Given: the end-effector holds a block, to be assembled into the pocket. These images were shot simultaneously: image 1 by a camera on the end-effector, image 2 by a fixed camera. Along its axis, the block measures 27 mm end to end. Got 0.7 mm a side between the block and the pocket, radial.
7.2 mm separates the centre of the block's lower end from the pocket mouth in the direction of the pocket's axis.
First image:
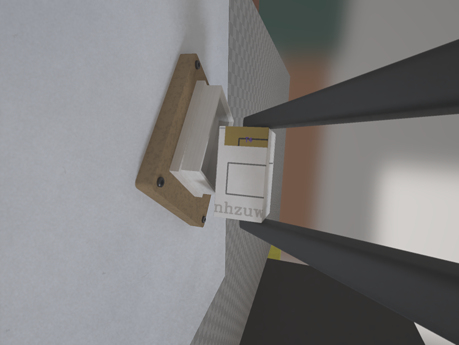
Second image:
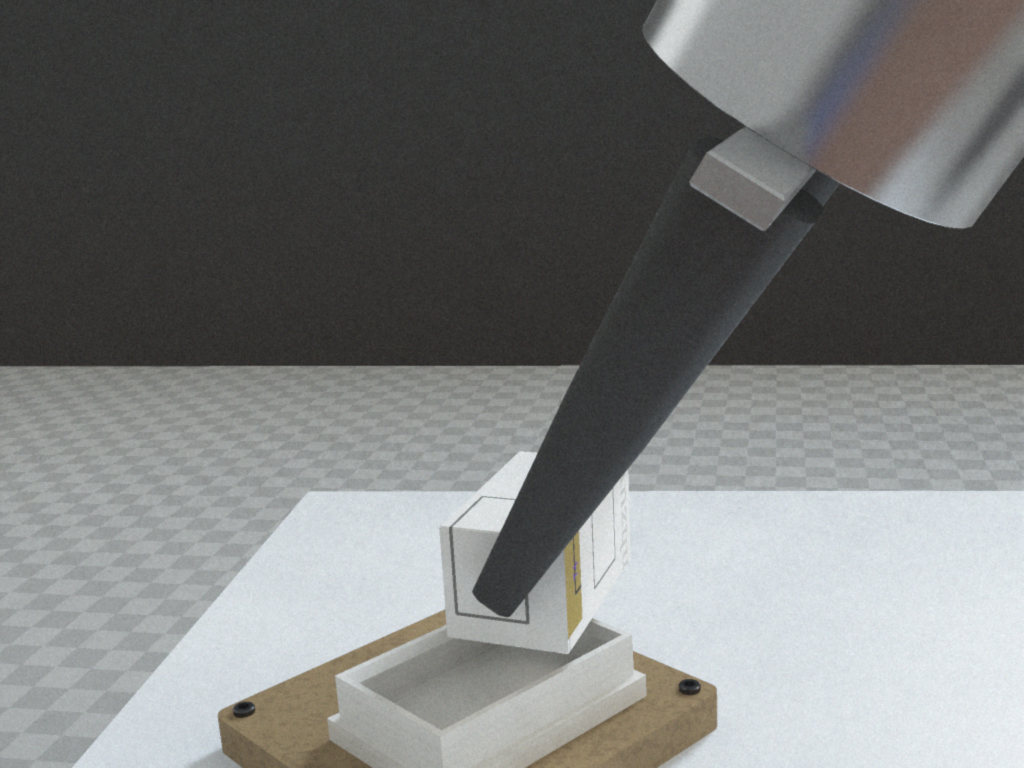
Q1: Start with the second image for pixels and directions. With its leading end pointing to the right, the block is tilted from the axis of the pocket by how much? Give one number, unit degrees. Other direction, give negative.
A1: 0
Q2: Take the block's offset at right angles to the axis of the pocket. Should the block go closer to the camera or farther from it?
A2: Closer
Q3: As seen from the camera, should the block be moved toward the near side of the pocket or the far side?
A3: near
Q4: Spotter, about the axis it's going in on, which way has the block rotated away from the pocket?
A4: Counterclockwise
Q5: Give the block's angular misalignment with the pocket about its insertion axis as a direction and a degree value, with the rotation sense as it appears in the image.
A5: anticlockwise 26 deg
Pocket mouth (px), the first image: (219, 142)
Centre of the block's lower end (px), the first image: (224, 170)
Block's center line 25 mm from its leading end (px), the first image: (266, 174)
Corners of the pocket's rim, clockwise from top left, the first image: (221, 94), (231, 122), (216, 188), (202, 168)
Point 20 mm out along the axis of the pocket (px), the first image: (250, 144)
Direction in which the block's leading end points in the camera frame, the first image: [-0.96, -0.08, 0.28]
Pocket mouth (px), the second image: (486, 654)
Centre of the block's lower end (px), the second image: (544, 597)
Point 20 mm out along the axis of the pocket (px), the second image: (480, 573)
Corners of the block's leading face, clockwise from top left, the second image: (524, 549), (630, 560), (568, 655), (447, 638)
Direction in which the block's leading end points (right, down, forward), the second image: [0.05, 0.96, 0.29]
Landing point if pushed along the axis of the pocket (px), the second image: (545, 624)
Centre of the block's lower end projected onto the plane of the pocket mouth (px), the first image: (212, 169)
